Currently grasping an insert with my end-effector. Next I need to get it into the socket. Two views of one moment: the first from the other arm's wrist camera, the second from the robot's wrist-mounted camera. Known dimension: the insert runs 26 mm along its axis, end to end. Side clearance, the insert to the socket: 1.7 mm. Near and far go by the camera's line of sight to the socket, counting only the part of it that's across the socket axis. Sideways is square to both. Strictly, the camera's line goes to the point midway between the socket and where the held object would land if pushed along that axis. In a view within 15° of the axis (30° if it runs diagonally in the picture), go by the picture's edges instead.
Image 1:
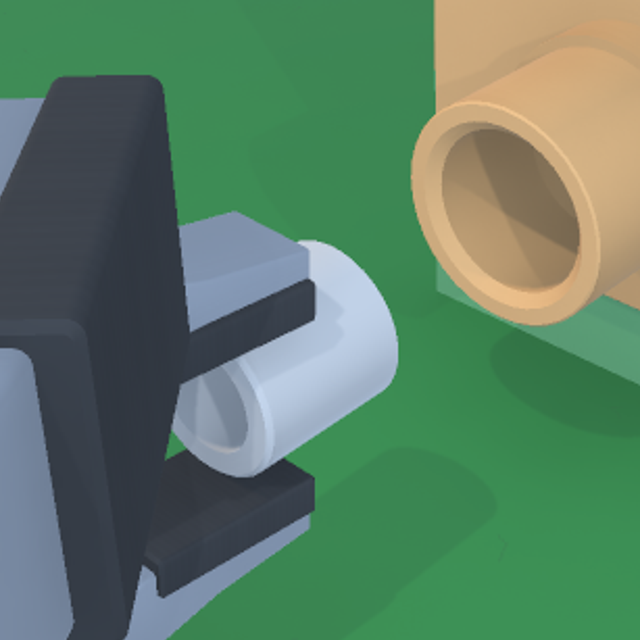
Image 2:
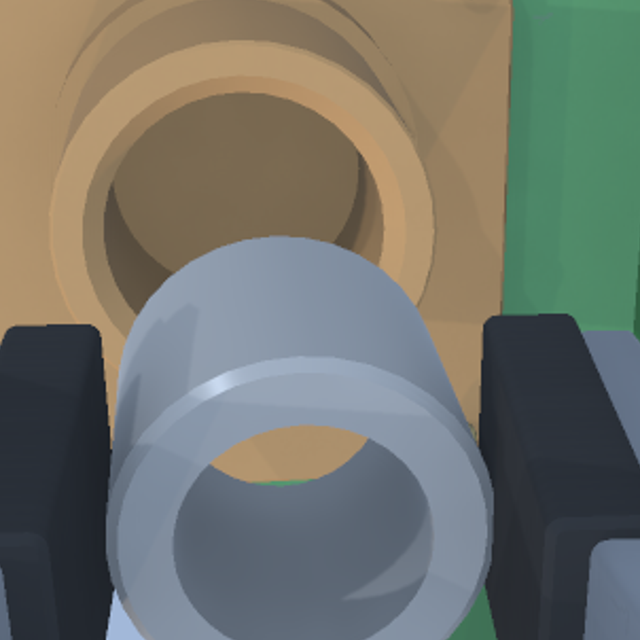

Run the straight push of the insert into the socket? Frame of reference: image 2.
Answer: Yes. It's lined up and straight, so slide it straight in.
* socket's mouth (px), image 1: [500, 216]
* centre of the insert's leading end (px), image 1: [334, 319]
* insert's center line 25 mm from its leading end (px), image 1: [207, 396]
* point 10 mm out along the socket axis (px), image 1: [460, 241]
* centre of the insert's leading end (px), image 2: [279, 390]
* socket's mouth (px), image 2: [246, 239]
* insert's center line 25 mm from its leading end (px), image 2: [304, 540]
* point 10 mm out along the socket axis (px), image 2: [250, 270]
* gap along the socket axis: 37.6 mm
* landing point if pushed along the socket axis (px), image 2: [256, 247]
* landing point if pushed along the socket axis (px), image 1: [496, 220]
